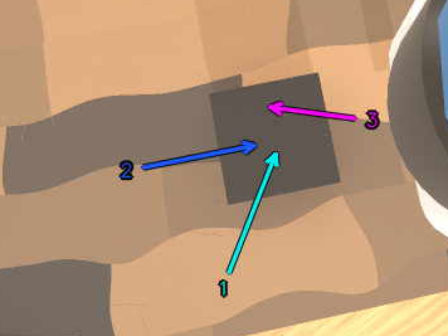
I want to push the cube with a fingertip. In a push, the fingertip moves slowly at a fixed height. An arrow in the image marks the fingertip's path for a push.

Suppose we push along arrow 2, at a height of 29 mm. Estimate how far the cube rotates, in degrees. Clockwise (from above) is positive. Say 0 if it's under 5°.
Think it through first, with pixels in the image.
The push goes from (143, 167) to (254, 145).
In the image, it goes mostly right.
The center of mass is at (277, 141).
The push's line passes through the center of mass.
Pushing right, through the center of mass, slides it with almost no turn.
Answer: 0
